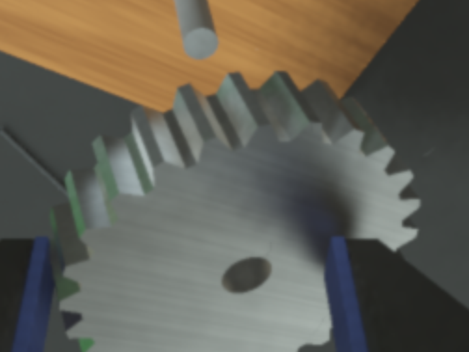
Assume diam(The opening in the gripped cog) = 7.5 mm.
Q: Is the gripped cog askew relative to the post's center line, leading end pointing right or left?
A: Left
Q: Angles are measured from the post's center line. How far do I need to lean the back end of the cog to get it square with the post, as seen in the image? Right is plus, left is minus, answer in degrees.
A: -9°
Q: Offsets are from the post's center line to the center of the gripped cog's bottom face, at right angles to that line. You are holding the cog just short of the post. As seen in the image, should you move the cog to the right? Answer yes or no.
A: Yes
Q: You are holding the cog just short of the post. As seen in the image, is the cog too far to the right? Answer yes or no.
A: No
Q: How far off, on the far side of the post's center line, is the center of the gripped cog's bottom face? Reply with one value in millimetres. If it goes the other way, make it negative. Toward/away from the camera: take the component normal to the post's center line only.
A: 0
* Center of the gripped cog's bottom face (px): [222, 220]
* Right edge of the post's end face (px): [218, 40]
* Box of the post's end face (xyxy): [183, 28, 218, 59]
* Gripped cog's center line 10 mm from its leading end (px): [243, 268]
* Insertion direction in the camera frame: [-0.11, -0.70, 0.70]
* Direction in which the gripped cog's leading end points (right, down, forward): [-0.28, -0.68, 0.68]
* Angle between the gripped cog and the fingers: 16 degrees
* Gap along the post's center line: 50 mm
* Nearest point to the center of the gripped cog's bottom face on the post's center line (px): [240, 217]
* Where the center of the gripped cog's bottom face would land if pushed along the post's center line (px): [187, 47]
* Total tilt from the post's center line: 10 degrees
